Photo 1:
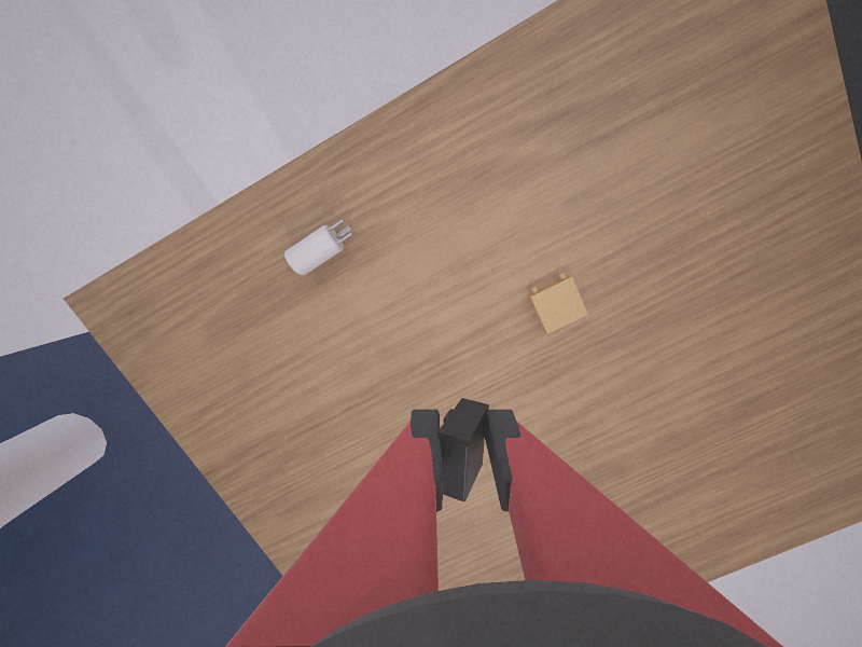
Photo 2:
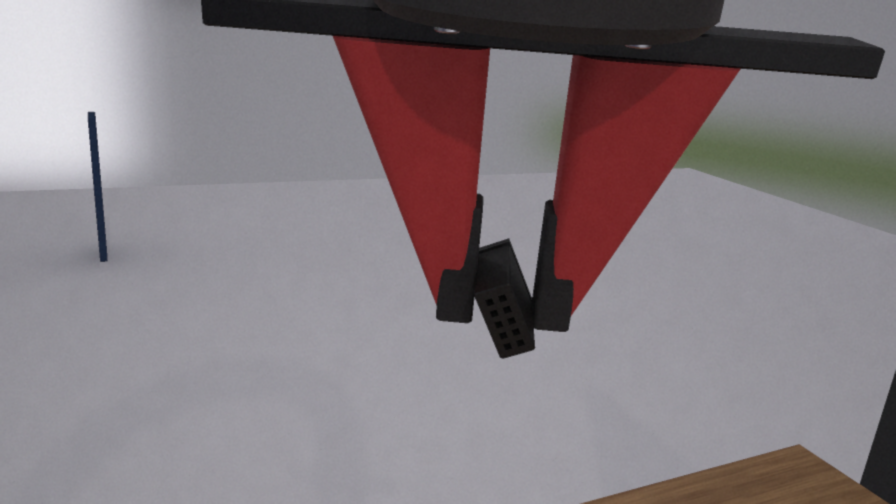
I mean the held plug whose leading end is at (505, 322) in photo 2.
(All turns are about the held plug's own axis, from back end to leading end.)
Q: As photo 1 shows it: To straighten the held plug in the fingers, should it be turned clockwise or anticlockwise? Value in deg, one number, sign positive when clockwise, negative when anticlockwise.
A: -25
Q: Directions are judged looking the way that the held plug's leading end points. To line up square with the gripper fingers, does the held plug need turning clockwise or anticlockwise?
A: anticlockwise
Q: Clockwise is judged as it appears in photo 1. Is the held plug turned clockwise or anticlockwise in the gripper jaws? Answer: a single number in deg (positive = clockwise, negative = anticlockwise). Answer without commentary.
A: 25
